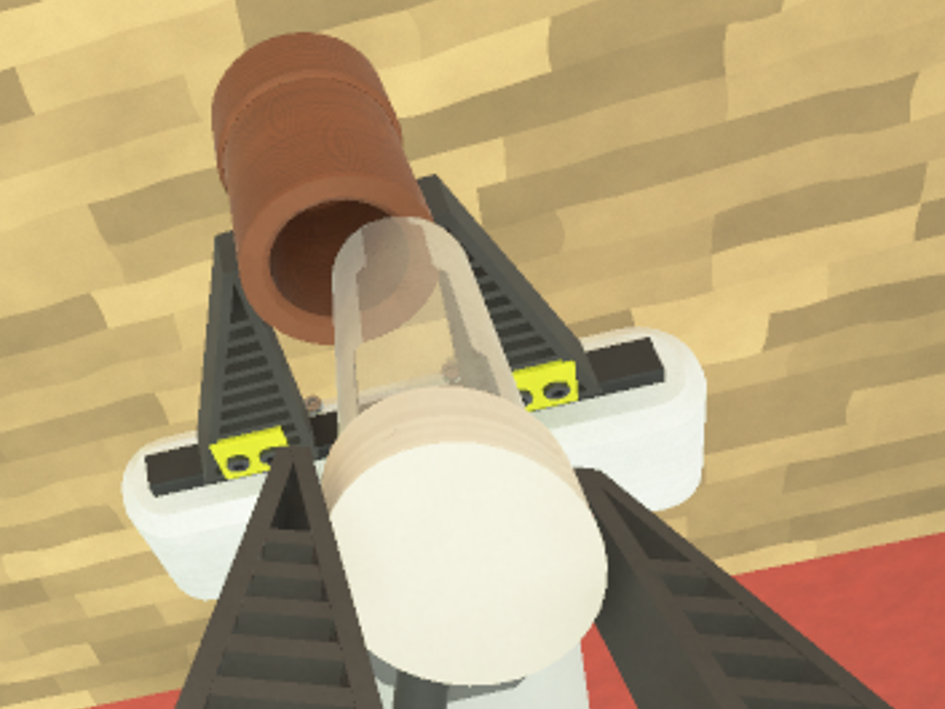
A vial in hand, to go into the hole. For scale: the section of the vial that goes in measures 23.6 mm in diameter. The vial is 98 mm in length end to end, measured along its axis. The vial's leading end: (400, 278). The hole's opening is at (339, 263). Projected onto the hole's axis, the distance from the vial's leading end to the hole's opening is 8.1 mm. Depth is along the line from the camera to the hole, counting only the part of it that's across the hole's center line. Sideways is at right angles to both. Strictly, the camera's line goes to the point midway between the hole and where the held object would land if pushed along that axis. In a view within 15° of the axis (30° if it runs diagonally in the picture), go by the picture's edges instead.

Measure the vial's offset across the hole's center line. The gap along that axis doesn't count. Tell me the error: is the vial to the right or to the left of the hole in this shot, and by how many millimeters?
To the right, 9 millimeters
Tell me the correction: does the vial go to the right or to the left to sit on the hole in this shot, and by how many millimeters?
To the left, 9 millimeters
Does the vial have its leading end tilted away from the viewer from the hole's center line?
Yes
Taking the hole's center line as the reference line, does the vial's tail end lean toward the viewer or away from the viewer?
Toward
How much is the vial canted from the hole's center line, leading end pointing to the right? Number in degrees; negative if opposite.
3
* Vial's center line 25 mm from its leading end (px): (410, 326)
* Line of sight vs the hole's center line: 32°
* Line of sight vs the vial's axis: 18°
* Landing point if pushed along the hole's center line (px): (392, 255)
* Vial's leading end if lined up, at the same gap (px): (346, 287)
